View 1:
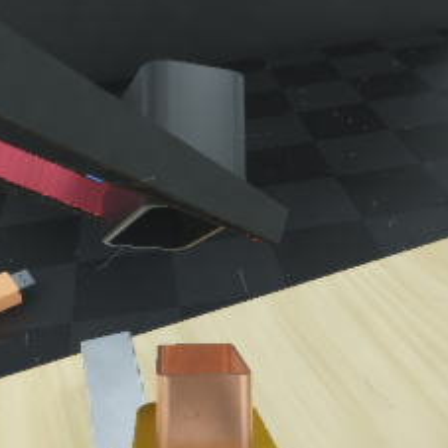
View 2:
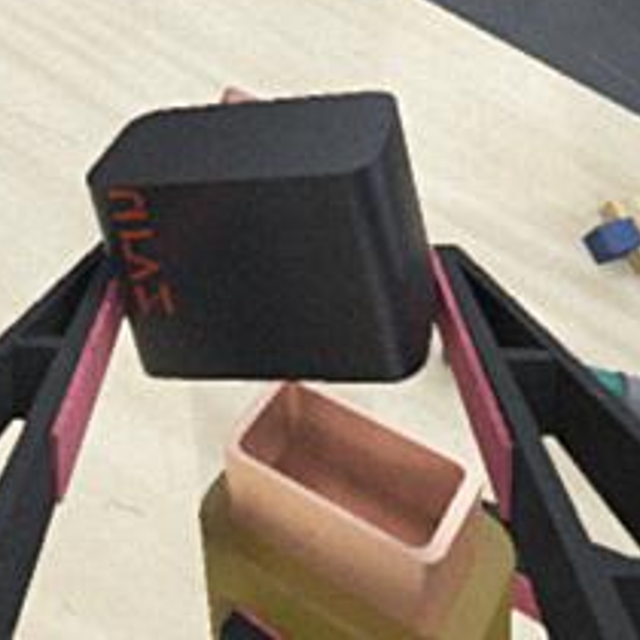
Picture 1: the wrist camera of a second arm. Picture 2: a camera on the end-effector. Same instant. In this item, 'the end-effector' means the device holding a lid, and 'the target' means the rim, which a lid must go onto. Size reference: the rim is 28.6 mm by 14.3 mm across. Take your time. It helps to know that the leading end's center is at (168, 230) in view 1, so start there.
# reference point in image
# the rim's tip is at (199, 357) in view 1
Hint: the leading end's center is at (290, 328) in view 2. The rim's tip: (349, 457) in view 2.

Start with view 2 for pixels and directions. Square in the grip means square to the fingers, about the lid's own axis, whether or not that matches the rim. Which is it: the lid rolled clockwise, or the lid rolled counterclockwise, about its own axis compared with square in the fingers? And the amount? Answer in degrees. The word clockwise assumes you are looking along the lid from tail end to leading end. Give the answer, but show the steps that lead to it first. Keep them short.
Across its leading end, its midline runs from (160, 328) to (435, 327)
Square in the fingers, that would run from (151, 352) to (434, 302)
So it's rolled about 15° clockwise
=> clockwise, 15°

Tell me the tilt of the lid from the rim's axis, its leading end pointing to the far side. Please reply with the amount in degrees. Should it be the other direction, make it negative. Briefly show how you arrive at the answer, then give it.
If it were straight, the lid would be seen about 46° from end-on
It's seen about 55° from end-on
Its tail end leans 55 - 46 = 9° to the far side, so its leading end points to the near side
=> -9

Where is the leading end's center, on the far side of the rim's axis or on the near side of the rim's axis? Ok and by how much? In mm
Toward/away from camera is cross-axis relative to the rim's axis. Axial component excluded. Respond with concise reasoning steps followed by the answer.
View 2: leading end at (290, 328), rim at (349, 457)
View 1: leading end at (168, 230), rim at (199, 357)
Let g be the gap along the axis, d the offset away from view 2's camera, and s the offset to the right in view 2
s ≈ -6.0 mm
In view 2 it looks 12.4 mm out along the axis: 0.65 g + 0.76 d + 0.03 s = 12.4
In view 1 it looks 21.8 mm out along the axis: 0.98 g + 0.11 d - 0.15 s = 21.8
Solving: g = 21.5 mm, d = -1.9 mm
=> near side, 1.9 mm

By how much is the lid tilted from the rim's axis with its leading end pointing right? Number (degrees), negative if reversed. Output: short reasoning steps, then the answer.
Leading end at (290, 328)
20 mm back along its center line: (247, 165)
If it were straight, that would be at (281, 176)
The difference has a component of 34.7 px left
At about 9.58 px/mm, that's 34.7 / 9.58 = 3.6 mm
Its tail end leans asin(3.6 / 20) = 10° that way, so its leading end points right
=> 10

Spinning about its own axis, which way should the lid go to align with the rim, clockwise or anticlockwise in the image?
It should go clockwise.

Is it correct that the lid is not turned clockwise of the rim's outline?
Yes
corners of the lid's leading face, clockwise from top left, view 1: (97, 245), (147, 202), (255, 212), (183, 250)
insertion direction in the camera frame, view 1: [0.02, 1.00, 0.01]
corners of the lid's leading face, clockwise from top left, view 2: (185, 281), (444, 276), (424, 387), (130, 381)
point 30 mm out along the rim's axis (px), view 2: (342, 254)
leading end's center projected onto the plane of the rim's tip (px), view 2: (298, 470)
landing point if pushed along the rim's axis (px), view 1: (170, 353)
